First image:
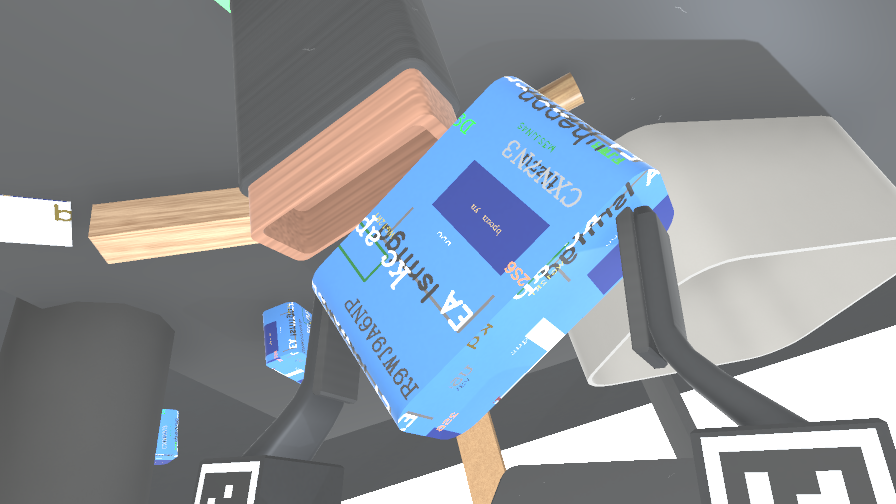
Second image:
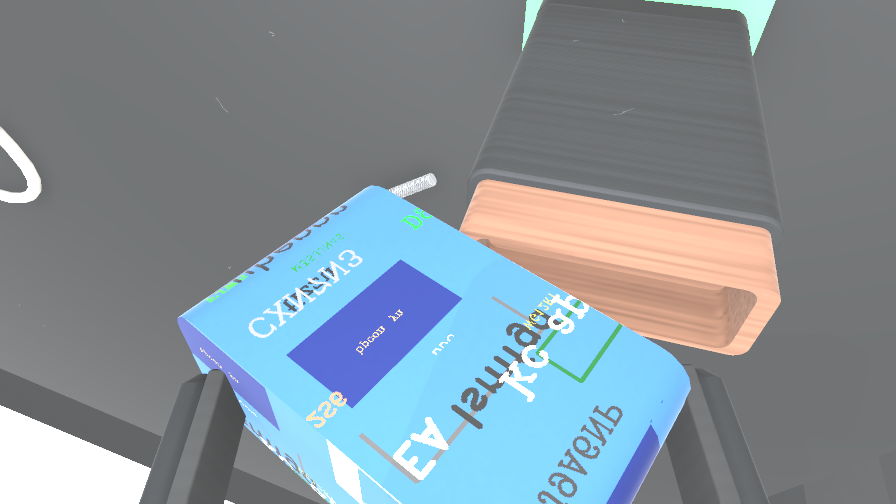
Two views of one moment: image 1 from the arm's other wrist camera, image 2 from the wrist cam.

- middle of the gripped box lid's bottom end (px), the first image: x=433, y=204
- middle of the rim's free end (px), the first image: x=357, y=196
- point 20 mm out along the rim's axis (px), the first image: x=373, y=279
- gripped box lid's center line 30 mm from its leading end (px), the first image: x=535, y=309
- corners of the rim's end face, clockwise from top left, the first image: x=245, y=236, x=427, y=109, x=472, y=153, x=302, y=263
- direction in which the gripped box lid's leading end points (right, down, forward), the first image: [-0.54, -0.59, 0.60]
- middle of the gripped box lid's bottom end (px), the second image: x=498, y=309
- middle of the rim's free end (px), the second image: x=601, y=294
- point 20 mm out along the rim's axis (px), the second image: x=586, y=408
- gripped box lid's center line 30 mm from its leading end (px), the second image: x=348, y=471
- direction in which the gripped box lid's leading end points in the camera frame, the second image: [0.61, -0.55, 0.57]
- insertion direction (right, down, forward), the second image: [0.28, -0.69, 0.67]
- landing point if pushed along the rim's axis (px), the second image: x=512, y=261
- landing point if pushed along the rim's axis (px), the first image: x=422, y=166

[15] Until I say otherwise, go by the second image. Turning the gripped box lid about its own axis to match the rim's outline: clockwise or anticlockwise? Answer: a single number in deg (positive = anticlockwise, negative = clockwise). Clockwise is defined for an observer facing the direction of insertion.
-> 3.1

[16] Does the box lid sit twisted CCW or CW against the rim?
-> It sits twisted 3.1° CW.

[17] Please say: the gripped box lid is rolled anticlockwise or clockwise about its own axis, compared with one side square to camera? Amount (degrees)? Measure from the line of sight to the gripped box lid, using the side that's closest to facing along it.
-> anticlockwise, 19.2°

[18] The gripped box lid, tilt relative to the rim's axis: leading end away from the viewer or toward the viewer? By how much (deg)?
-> away, 2.2°

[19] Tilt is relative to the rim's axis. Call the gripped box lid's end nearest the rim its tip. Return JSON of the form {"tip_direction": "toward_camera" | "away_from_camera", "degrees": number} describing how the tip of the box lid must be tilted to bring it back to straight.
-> {"tip_direction": "toward_camera", "degrees": 2.2}

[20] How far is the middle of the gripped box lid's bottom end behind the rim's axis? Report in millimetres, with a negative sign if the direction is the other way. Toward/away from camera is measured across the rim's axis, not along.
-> -3.1

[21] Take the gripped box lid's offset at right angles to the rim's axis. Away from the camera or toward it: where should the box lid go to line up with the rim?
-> Away from it

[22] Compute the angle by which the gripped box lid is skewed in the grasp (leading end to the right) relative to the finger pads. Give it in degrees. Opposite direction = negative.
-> 38.1

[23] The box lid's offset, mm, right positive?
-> -14.2 mm

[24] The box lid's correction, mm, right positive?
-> 14.2 mm

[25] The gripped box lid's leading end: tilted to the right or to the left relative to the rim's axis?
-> right

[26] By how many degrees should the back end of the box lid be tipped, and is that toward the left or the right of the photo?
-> 21.5°, toward the right.

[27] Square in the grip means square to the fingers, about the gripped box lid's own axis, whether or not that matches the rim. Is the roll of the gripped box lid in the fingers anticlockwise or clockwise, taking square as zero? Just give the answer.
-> clockwise

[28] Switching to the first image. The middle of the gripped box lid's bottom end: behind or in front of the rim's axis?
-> in front

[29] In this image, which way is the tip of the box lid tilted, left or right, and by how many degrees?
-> Left, 19.8 degrees

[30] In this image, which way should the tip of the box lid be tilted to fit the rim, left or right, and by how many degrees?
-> Right, 19.8 degrees
